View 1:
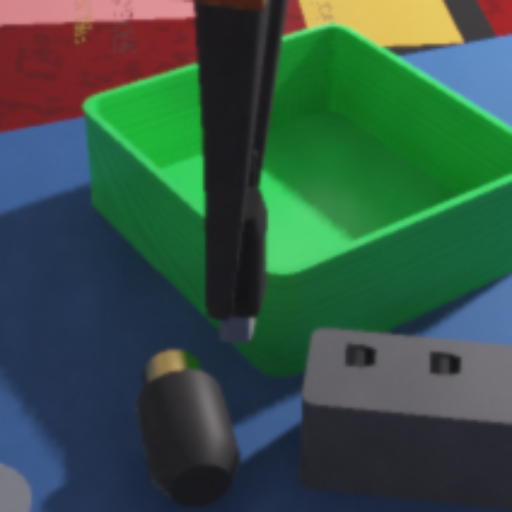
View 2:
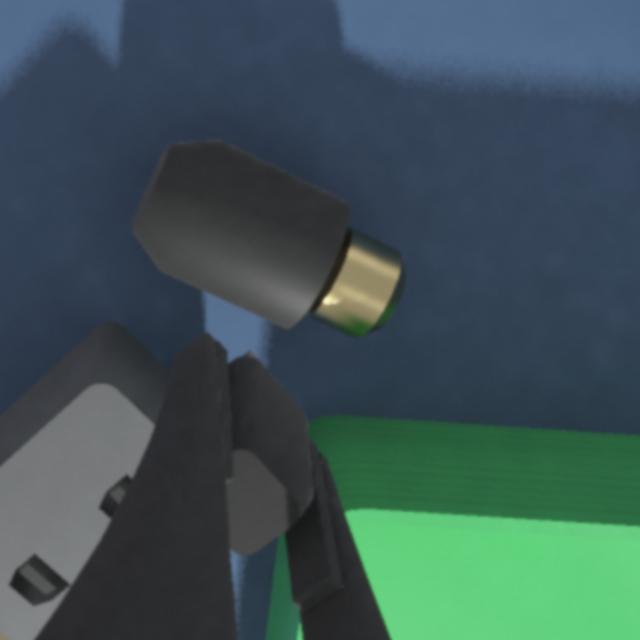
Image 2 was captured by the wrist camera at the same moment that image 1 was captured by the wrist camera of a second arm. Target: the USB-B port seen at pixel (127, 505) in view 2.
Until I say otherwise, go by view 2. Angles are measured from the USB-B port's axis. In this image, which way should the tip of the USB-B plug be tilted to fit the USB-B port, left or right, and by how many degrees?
Left, 4.2 degrees
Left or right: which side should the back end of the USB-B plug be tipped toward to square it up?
Right
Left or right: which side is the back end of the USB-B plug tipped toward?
Left
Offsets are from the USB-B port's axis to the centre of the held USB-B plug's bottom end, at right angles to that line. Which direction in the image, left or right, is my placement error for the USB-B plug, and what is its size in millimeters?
Right, 19 mm
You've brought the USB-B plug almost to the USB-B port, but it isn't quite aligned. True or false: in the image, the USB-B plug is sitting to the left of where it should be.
False
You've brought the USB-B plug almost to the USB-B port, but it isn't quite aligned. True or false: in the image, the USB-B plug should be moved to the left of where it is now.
True
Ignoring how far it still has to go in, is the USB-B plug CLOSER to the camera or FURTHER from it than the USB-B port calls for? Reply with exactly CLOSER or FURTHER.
CLOSER
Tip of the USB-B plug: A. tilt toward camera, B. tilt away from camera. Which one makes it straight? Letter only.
A
